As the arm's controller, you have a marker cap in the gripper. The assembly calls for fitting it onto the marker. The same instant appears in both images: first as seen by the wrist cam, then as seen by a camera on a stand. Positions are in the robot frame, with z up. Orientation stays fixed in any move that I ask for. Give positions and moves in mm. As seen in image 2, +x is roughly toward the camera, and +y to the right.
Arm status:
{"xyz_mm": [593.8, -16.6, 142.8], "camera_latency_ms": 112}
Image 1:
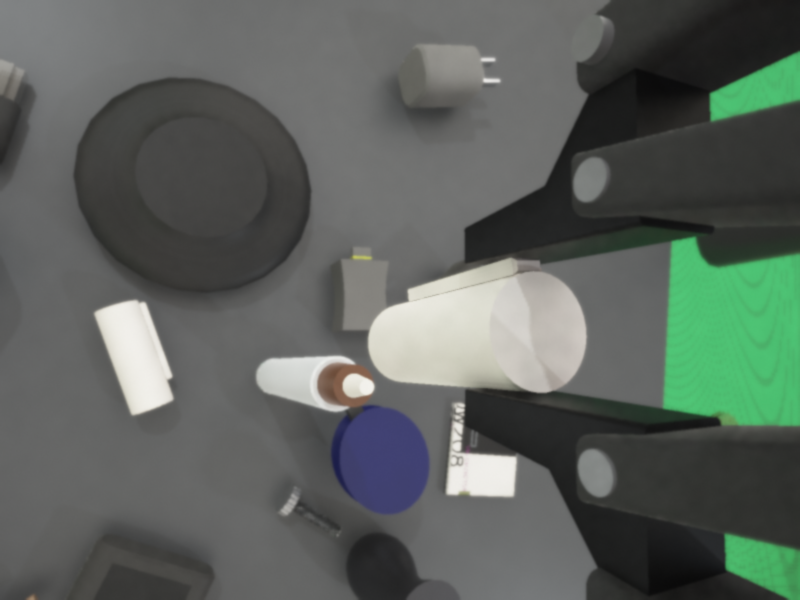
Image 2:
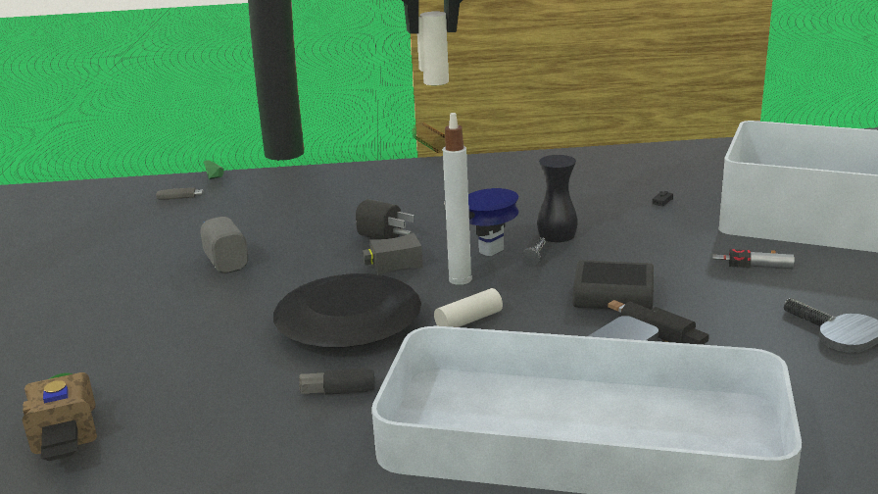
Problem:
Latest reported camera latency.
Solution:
112 ms
